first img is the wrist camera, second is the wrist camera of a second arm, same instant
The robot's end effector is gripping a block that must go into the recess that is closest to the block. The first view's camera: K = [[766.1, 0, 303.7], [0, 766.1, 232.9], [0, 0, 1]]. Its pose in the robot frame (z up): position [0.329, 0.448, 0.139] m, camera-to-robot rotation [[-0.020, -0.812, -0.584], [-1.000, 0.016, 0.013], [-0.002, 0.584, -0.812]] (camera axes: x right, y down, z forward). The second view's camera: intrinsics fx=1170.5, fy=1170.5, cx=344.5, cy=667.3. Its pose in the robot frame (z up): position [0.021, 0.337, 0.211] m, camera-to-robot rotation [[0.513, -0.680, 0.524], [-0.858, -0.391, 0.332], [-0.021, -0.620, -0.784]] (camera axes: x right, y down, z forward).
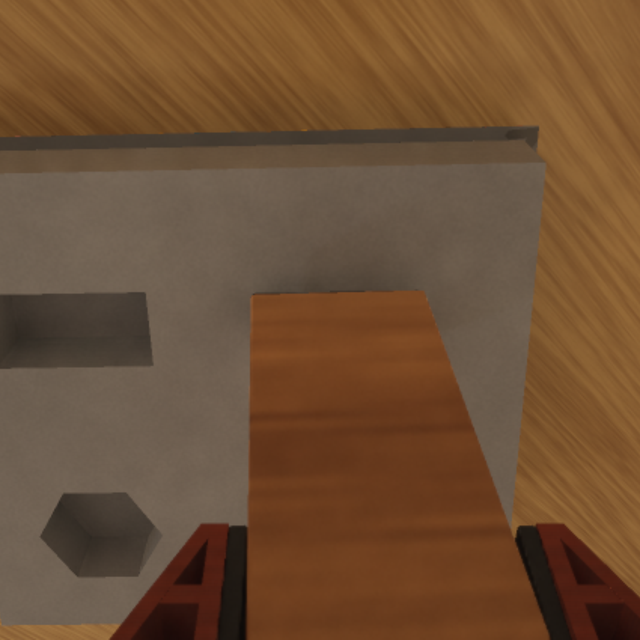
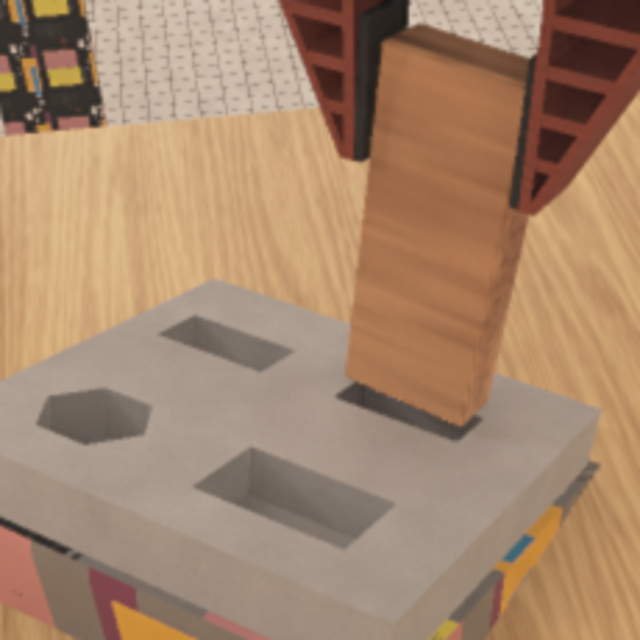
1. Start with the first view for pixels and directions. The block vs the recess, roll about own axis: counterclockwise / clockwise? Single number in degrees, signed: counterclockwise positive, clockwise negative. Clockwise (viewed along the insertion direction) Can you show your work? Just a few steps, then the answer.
Across its tip, its midline runs from (256, 324) to (417, 319)
Matched to the recess, that would run from (256, 326) to (417, 318)
So it's rolled about 1° clockwise
Final answer: -1
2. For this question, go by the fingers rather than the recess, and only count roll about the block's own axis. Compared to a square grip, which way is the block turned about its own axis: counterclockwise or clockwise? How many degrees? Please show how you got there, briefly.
Across its tip, its midline runs from (256, 324) to (417, 319)
Square in the fingers, that would run from (256, 324) to (417, 319)
So it's rolled about 0°
Final answer: 0°
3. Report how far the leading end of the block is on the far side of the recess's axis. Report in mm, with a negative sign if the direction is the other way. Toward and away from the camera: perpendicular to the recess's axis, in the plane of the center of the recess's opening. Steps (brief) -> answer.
The first view: tip at (337, 322), recess at (337, 326)
The second view: tip at (415, 390), recess at (408, 407)
Let g be the gap along the axis, d the offset away from the first view's camera, and s the offset to the right in the first view
s ≈ 0.0 mm
In the first view it looks -0.9 mm out along the axis: 0.48 g + 0.88 d = -0.9
In the second view it looks 4.4 mm out along the axis: 0.9 g - 0.42 d - 0.16 s = 4.4
Solving: g = 3.5 mm, d = -2.9 mm
Final answer: -2.9
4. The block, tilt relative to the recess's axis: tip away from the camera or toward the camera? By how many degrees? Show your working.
If it were straight, the block would be seen about 28° from end-on
It's seen about 35° from end-on
Its tail end leans 35 - 28 = 7° away from the camera, so its tip points toward the camera
Final answer: Toward, 7°
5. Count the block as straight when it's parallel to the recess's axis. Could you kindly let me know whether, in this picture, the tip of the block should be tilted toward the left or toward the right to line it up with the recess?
The tip should be tilted toward the right.
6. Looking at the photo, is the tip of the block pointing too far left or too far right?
It's pointing too far left.
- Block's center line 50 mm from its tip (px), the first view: (370, 527)
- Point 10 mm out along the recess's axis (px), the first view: (339, 352)
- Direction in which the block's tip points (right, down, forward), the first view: [-0.05, -0.46, 0.88]
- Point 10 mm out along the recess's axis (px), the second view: (414, 370)
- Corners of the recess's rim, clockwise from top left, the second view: (332, 397), (363, 375), (484, 418), (457, 442)
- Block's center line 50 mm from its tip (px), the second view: (449, 191)
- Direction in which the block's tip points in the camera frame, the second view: [-0.10, 0.68, 0.72]
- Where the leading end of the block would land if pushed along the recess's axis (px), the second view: (413, 403)
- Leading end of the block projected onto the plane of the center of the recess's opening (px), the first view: (336, 313)
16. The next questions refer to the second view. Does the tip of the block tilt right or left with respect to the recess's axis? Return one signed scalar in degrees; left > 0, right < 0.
1
